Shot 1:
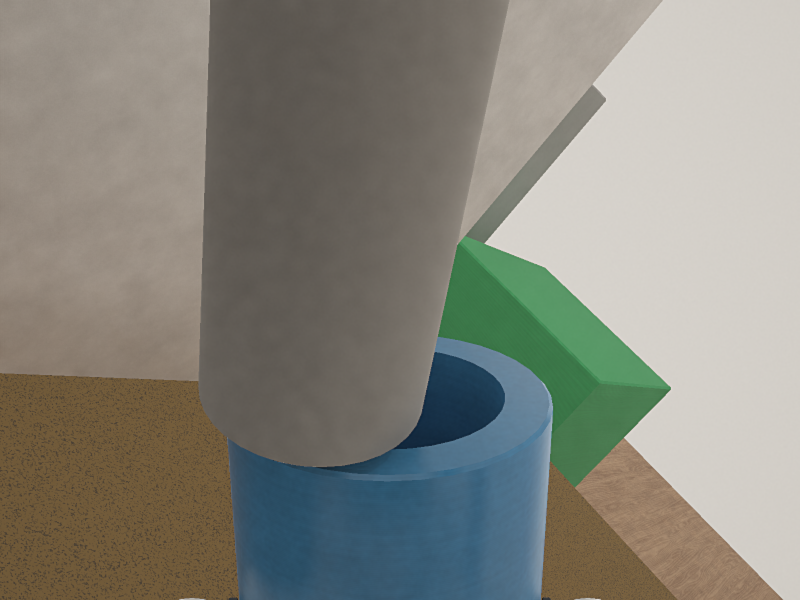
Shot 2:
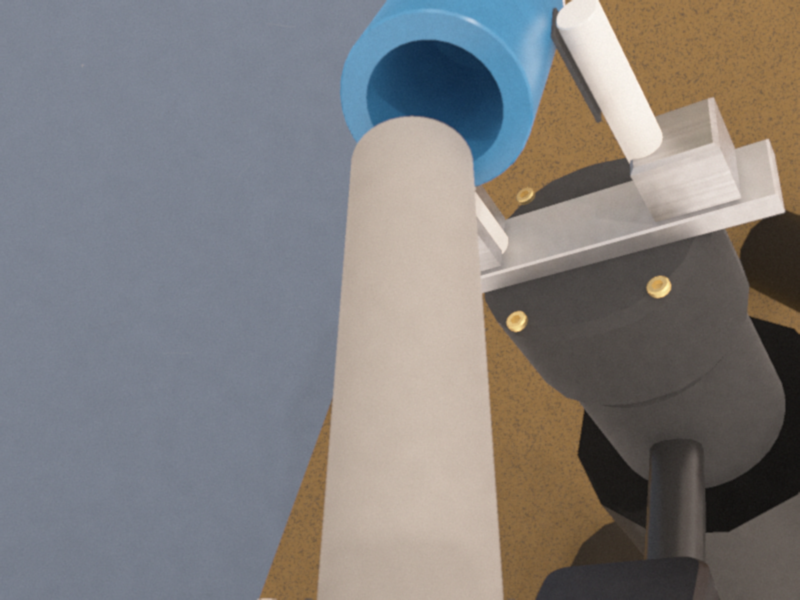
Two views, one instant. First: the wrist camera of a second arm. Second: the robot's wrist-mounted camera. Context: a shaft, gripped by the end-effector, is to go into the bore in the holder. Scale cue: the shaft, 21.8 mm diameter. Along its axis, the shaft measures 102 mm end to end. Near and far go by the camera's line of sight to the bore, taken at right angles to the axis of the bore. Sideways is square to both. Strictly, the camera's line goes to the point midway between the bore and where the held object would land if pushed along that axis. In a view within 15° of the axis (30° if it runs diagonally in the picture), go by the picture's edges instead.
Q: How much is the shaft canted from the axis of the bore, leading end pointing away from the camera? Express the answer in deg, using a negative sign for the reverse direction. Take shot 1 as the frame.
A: 14
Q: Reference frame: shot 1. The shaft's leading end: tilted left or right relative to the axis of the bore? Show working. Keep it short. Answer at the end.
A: Leading end at [311, 398]
30 mm back along its center line: [346, 111]
If it were straight, that would be at [299, 86]
The difference has a component of 48.2 px right
At about 12.0 px/mm, that's 48.2 / 12.0 = 4.0 mm
Its rear end leans asin(4.0 / 30) = 8° that way, so its leading end points left
Answer: Left
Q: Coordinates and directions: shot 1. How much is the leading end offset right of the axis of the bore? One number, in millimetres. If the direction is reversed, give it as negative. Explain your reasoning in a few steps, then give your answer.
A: Leading end at [311, 398], bore at [389, 392]
Gap along the axis ≈ 2.8 mm
Pushed straight in, it lands at [312, 423]
Its miss has a component of 77.6 px left
Scale that way ≈ 9.68 px/mm
Offset = 77.6 / 9.68 = 8.0 mm
Answer: -8.0
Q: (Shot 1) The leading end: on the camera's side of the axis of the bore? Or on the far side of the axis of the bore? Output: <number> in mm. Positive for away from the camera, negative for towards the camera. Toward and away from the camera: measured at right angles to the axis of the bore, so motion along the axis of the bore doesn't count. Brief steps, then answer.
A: Shot 1: leading end at [311, 398], bore at [389, 392]
Shot 2: leading end at [412, 162], bore at [433, 107]
Let g be the gap along the axis, d the offset away from shot 1's camera, and s the offset to the right in shot 1
s ≈ -8.0 mm
In shot 1 it looks -0.5 mm out along the axis: 0.9 g + 0.43 d + 0.02 s = -0.5
In shot 2 it looks 0.9 mm across the axis (right is positive): -0.82 d + 0.57 s = 0.9
Solving: g = 2.8 mm, d = -6.7 mm
Answer: -6.7
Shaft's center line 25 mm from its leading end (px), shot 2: [411, 259]
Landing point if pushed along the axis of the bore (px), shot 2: [415, 154]
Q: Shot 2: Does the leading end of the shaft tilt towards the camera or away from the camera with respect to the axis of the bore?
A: Towards
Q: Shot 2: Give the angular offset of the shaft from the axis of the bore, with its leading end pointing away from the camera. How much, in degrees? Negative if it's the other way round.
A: -2
